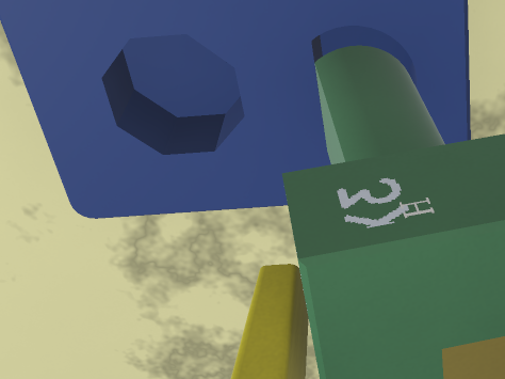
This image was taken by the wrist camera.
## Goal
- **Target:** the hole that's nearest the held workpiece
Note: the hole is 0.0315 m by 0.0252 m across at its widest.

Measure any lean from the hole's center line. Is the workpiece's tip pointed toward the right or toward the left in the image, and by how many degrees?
Toward the left, 11°
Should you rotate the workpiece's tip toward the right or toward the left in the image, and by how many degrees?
Toward the right, 11°
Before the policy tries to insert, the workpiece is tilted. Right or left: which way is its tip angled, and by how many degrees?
Left, 11 degrees
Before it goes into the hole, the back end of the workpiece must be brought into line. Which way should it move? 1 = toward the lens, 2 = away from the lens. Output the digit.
2
